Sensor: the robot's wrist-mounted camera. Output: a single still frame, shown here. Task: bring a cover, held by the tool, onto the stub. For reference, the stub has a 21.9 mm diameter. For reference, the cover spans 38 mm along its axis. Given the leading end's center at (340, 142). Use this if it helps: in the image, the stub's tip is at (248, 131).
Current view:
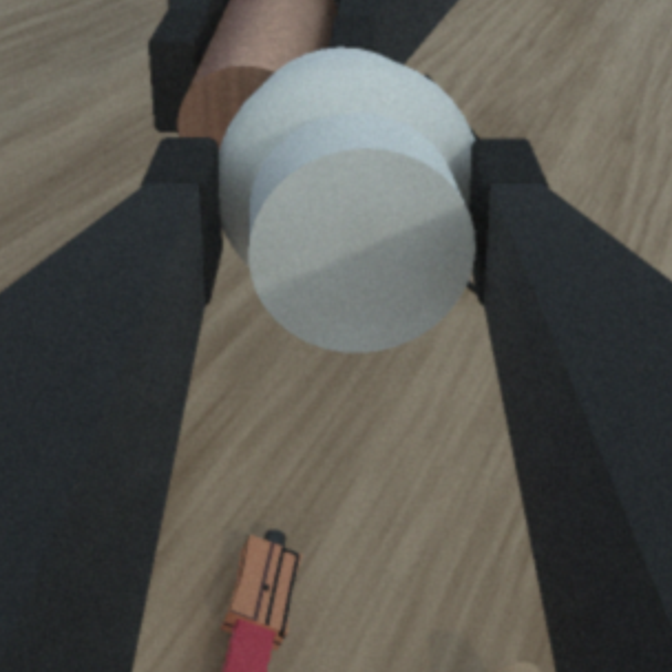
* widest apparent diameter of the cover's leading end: 196 px
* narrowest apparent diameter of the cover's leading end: 182 px
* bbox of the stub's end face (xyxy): [178, 66, 318, 192]
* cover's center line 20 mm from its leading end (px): (350, 195)
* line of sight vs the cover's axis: 21.1 degrees
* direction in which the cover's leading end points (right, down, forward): [-0.08, -0.36, 0.93]
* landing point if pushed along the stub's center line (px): (341, 134)
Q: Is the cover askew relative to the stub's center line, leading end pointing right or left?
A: left
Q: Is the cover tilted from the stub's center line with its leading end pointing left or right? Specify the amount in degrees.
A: 6.2 degrees left
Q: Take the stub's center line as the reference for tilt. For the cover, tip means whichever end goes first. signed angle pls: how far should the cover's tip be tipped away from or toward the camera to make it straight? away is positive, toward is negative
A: -8.3°
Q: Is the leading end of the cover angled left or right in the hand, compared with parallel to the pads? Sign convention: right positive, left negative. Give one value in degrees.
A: -4.3
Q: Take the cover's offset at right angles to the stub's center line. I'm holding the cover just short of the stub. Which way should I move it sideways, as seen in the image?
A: Left.
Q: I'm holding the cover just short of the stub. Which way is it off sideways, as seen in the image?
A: Right.
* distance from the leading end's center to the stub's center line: 14.3 mm
